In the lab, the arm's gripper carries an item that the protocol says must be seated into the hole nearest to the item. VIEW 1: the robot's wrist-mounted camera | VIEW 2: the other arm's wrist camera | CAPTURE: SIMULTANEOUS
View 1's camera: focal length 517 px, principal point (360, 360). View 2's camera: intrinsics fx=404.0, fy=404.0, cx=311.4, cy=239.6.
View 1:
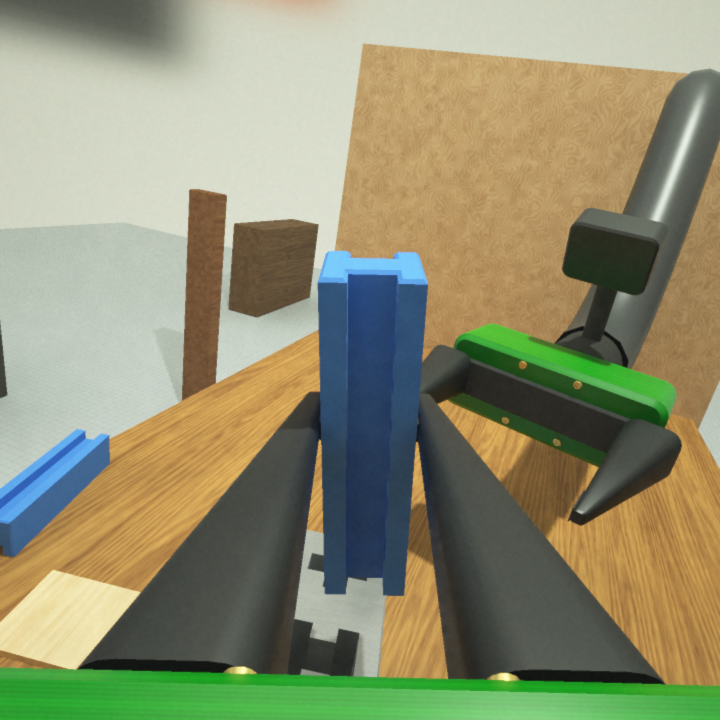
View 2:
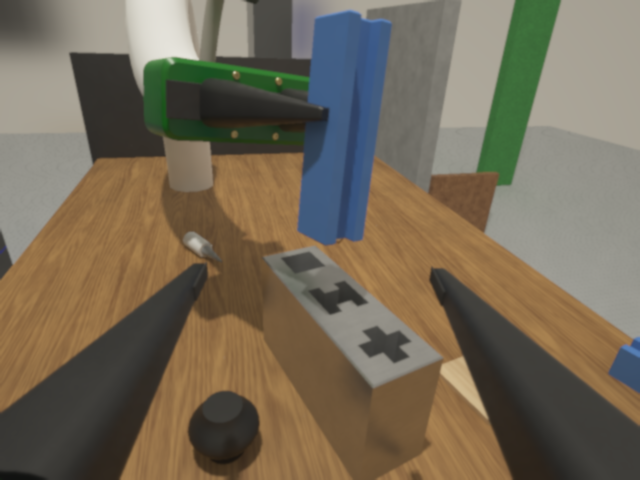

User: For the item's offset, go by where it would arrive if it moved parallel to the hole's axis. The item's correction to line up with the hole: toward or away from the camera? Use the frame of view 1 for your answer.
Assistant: Toward
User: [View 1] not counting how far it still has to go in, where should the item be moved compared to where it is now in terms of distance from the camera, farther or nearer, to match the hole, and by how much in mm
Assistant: nearer, 2.1 mm
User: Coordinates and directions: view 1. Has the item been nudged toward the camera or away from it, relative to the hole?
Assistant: Away from it
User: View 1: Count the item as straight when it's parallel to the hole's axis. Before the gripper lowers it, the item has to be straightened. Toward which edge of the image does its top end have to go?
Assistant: Right
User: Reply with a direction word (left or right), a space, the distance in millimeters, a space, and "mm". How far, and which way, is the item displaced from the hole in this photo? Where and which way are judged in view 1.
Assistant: right 10.9 mm
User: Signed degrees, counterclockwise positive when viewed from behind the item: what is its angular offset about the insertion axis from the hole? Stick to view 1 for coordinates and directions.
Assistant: +6
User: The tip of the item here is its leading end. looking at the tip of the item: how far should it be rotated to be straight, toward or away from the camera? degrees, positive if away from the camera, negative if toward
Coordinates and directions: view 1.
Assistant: -7°
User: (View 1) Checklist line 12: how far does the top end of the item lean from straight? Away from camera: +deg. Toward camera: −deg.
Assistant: -7°
